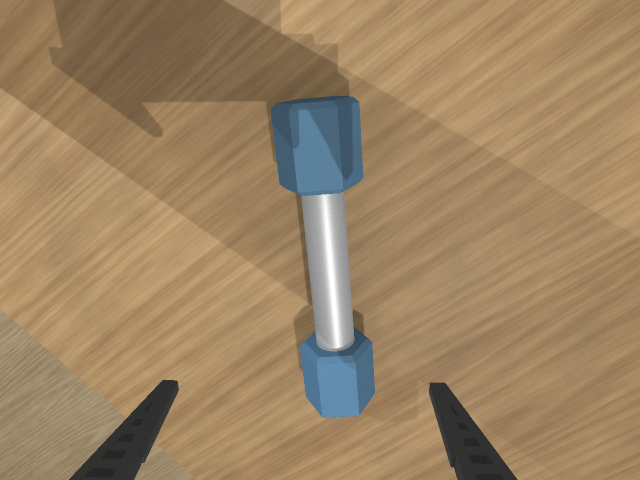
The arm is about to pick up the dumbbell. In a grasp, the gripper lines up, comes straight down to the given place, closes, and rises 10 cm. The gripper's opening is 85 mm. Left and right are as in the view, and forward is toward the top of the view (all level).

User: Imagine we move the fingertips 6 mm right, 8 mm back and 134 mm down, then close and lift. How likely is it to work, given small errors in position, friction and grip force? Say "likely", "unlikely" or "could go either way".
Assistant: likely

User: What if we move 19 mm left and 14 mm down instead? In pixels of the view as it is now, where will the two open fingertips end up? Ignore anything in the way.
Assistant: (141, 358) and (369, 360)

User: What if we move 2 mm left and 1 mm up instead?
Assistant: (172, 386) and (424, 389)
